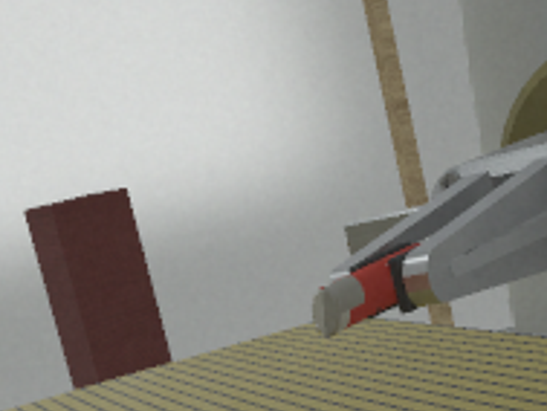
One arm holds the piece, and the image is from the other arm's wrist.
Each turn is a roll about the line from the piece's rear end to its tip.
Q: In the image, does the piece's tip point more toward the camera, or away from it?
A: toward

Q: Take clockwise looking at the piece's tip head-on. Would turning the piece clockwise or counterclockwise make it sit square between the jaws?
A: counterclockwise

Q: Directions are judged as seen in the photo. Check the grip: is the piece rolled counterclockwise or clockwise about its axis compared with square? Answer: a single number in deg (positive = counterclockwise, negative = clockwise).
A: -12.6
